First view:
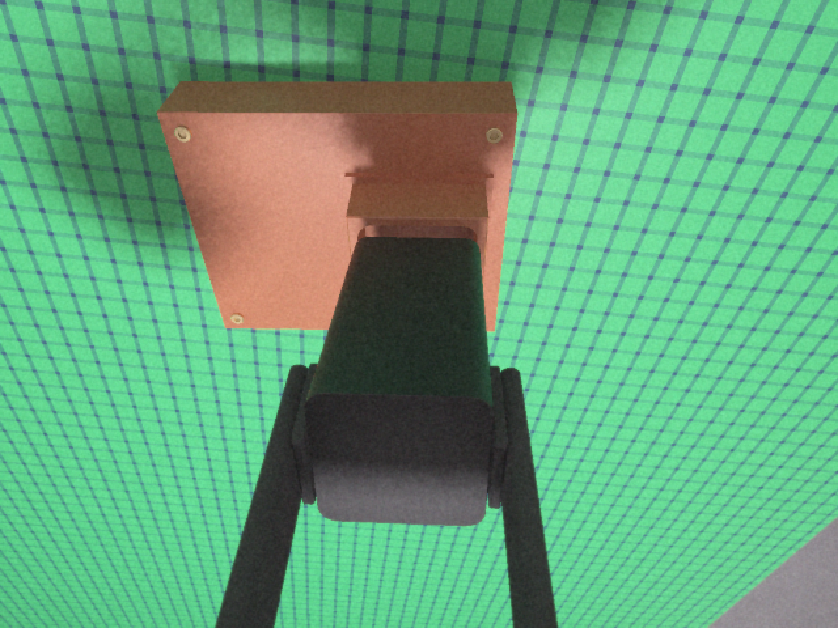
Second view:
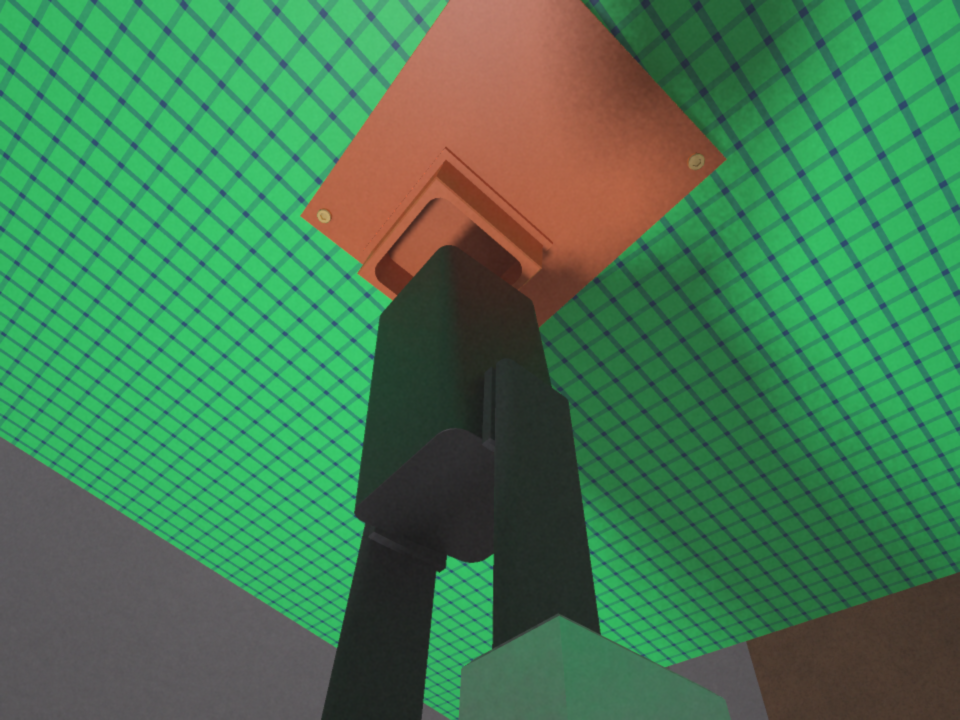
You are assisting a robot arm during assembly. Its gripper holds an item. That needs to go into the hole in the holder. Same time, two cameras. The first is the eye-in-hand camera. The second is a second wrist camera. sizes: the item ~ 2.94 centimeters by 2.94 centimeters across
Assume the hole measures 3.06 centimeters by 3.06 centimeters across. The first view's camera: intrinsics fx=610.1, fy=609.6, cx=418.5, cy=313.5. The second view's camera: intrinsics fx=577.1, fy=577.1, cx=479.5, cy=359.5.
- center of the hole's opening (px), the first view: (417, 273)
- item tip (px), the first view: (417, 292)
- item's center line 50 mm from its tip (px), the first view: (402, 435)
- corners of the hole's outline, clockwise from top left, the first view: (356, 225), (478, 226), (472, 315), (364, 314)
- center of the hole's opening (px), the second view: (447, 271)
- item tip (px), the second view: (456, 313)
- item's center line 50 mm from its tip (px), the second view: (463, 473)
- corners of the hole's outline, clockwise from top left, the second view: (437, 190), (528, 269), (455, 340), (368, 273)
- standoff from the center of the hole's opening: 14.9 mm
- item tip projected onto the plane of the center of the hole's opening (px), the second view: (464, 286)
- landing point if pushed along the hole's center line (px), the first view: (419, 255)
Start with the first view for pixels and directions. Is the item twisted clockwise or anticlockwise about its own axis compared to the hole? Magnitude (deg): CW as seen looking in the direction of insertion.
0°
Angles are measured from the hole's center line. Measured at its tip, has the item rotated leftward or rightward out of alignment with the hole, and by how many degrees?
Rightward, 2°
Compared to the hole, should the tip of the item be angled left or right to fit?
Left.
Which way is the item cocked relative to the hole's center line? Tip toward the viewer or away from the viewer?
away
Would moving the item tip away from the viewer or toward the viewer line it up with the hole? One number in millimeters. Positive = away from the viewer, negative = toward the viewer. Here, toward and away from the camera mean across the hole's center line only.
6.2
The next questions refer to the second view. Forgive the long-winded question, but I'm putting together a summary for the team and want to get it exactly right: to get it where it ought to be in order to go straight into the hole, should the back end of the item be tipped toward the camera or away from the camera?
Toward
